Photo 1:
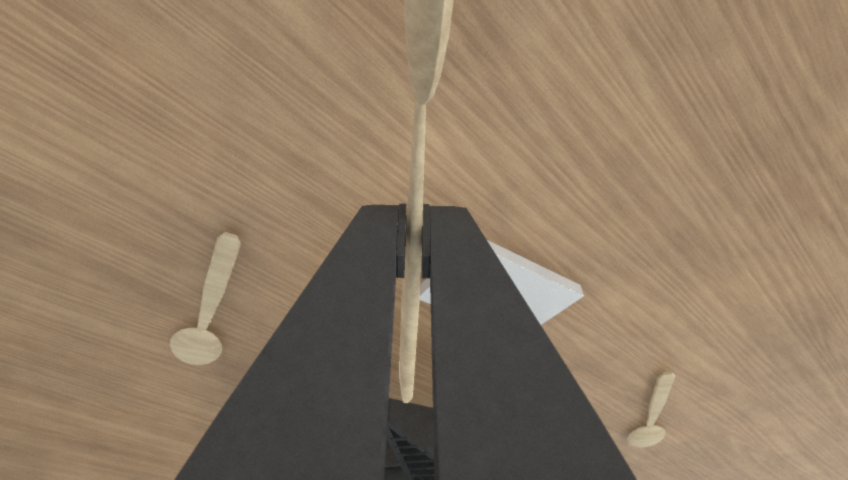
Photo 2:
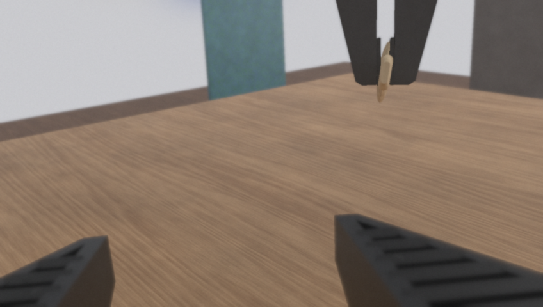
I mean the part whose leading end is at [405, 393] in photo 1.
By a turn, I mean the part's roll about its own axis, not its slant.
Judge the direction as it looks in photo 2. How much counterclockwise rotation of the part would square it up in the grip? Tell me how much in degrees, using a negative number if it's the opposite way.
8
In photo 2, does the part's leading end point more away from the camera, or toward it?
toward
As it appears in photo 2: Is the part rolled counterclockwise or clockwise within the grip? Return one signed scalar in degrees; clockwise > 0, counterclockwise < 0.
8
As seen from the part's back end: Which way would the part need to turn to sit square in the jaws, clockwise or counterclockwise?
clockwise
